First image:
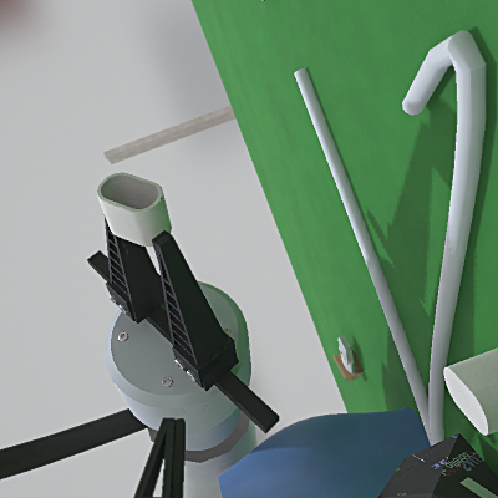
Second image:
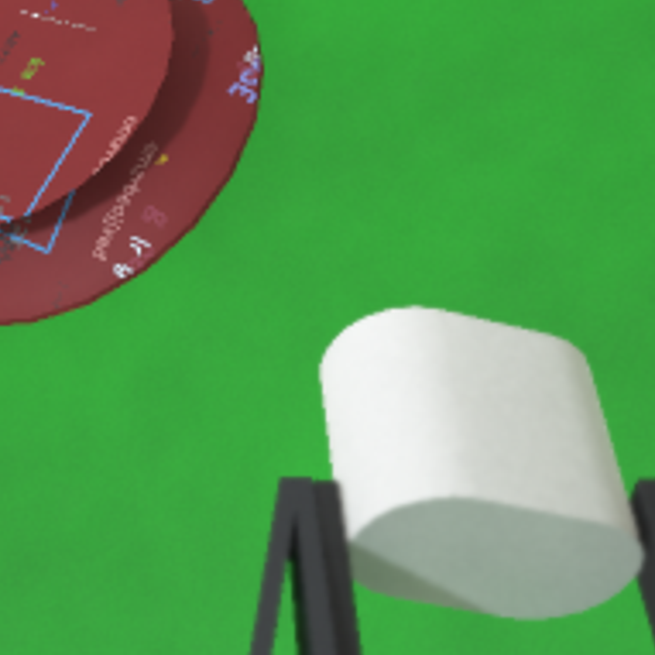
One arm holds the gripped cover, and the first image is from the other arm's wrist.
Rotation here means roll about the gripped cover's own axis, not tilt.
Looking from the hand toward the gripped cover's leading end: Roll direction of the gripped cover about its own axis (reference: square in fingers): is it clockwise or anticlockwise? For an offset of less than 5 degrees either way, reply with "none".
Clockwise
